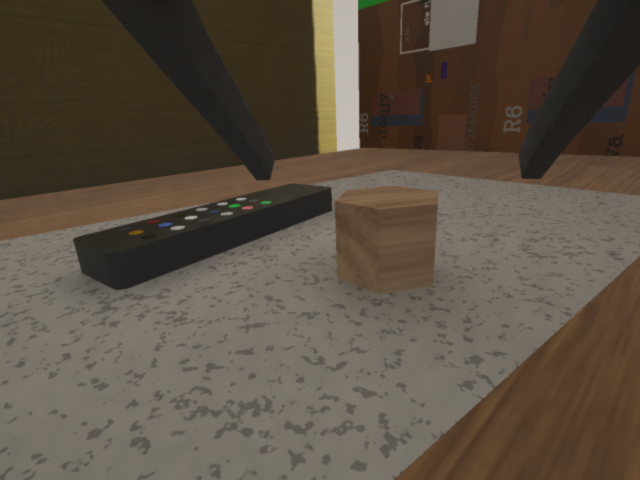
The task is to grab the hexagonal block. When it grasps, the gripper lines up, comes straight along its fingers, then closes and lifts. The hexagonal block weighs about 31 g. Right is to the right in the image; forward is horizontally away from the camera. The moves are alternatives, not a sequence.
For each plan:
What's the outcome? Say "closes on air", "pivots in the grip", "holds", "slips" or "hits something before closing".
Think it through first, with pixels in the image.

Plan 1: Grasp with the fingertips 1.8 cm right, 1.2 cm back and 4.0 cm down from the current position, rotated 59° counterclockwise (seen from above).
Open fingertips: [358, 309] and [480, 233]
Their height above the table: 0.9 cm
Way in: clear.
The fingers overlap it by 0.9 cm from their tips.
They meet a corner or a slope.
That's too steep for friction to hold.
Answer: slips

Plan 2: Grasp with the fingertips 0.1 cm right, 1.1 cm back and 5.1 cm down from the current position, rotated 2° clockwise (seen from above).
Open fingertips: [283, 279] and [521, 298]
Their height above the table: -0.3 cm
Way in: a finger hits the table at [261, 284].
Answer: hits something before closing

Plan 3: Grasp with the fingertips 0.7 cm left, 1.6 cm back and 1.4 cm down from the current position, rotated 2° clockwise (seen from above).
Open fingertips: [257, 207] and [521, 214]
Their height above the table: 3.4 cm
Way in: clear.
The fingers overlap it by 0.4 cm from their tips.
They meet a corner or a slope.
That's too steep for friction to hold.
Answer: slips
